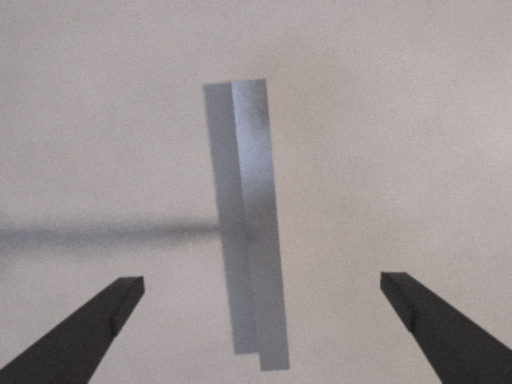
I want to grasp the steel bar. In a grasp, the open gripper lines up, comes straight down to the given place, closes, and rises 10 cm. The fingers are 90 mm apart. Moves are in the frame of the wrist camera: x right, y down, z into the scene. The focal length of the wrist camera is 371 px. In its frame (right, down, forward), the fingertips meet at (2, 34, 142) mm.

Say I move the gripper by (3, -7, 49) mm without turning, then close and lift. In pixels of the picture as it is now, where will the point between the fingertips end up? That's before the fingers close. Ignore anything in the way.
(265, 244)

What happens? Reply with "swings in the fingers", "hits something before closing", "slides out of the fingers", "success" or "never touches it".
never touches it

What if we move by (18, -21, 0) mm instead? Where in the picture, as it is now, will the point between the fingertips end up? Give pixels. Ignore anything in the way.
(307, 227)

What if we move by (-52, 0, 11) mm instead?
(134, 275)
